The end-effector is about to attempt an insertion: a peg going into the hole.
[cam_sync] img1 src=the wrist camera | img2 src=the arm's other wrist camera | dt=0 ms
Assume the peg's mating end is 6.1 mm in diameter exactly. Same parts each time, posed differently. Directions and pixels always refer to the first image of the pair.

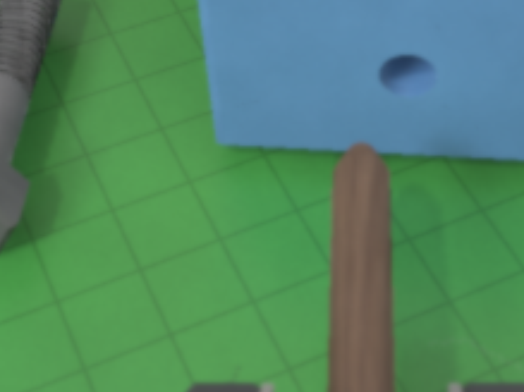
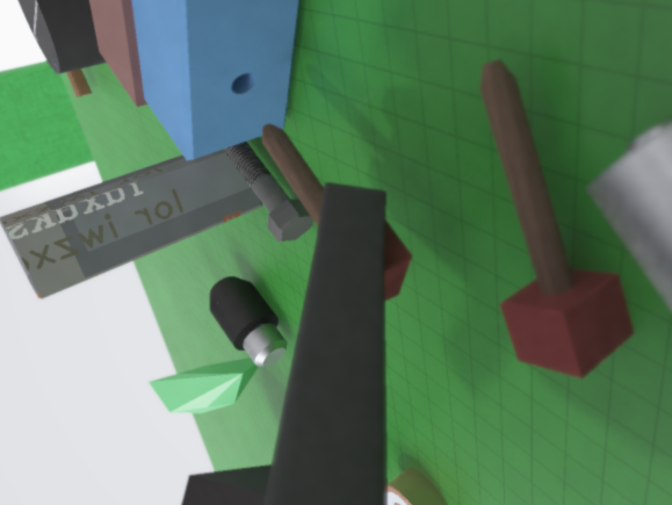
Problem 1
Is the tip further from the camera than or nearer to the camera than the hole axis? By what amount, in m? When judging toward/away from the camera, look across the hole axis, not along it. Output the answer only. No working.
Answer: 0.0003 m further
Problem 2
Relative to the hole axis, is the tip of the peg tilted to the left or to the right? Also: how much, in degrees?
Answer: 4° left
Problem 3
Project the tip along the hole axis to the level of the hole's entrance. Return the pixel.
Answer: (368,74)

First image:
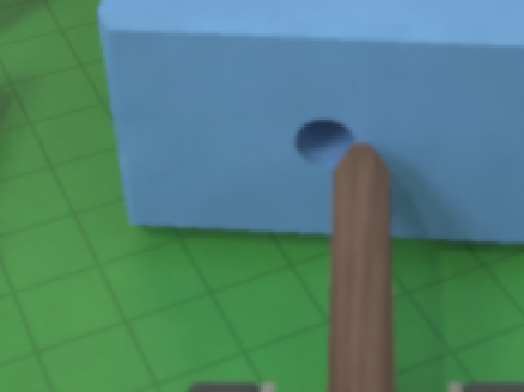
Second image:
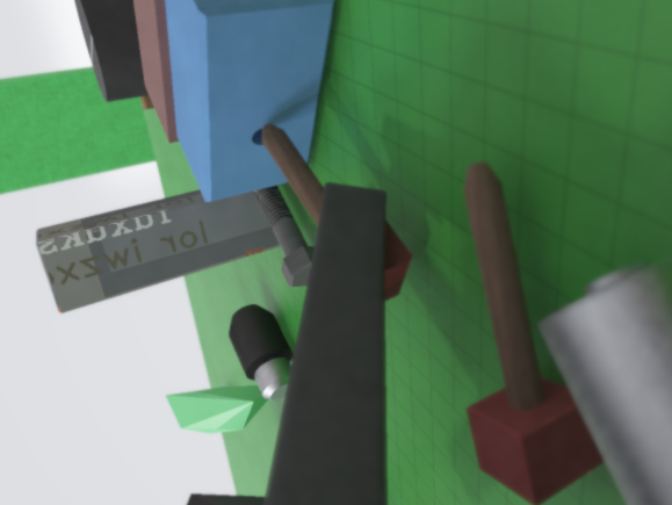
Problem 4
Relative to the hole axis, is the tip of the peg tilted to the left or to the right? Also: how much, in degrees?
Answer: 4° left
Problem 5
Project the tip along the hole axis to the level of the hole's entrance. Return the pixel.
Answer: (361,146)

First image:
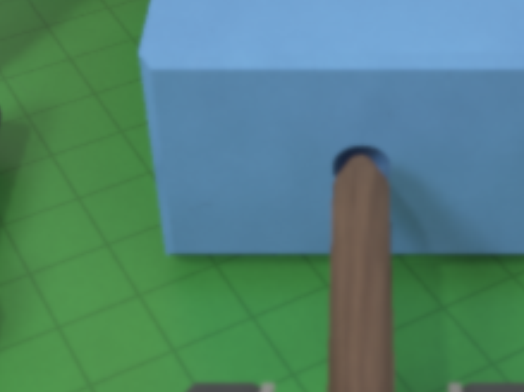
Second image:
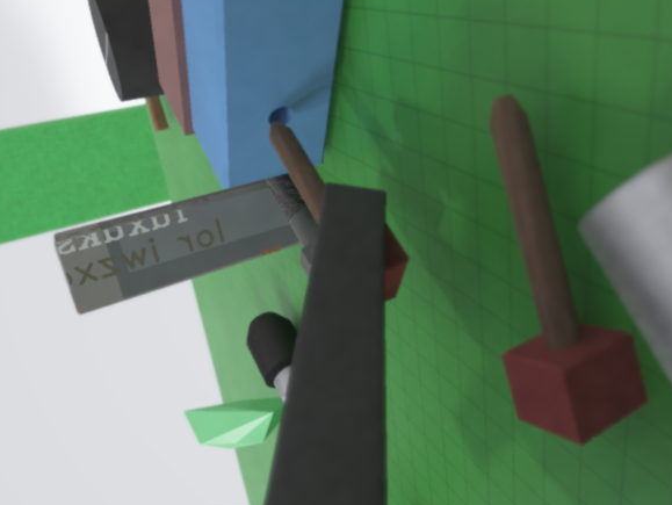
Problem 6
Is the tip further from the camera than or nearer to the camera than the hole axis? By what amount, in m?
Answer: 0.0025 m nearer
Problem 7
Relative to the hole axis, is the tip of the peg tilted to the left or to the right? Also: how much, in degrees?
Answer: 0°
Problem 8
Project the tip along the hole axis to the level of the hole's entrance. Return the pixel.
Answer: (360,150)

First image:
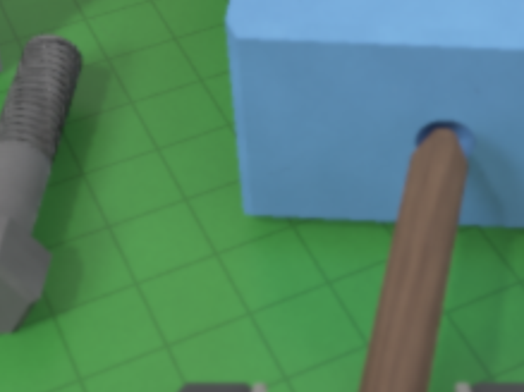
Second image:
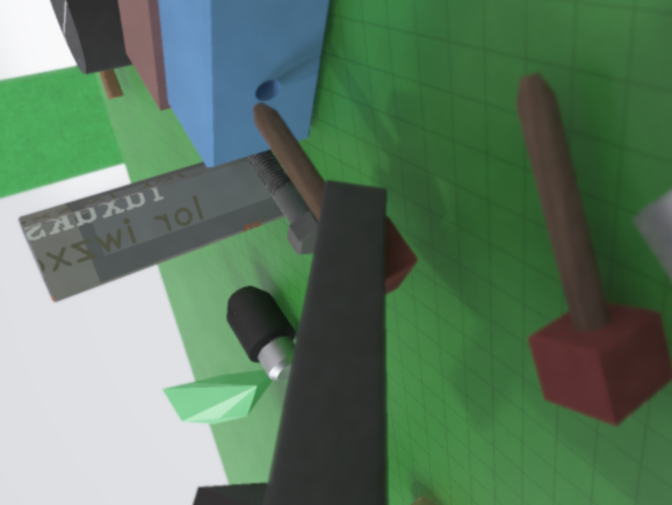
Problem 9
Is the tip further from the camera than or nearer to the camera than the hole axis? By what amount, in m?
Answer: 0.0043 m nearer
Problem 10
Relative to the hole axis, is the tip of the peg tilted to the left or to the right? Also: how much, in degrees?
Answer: 7° right
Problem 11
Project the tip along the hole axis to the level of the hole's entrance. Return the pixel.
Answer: (444,113)
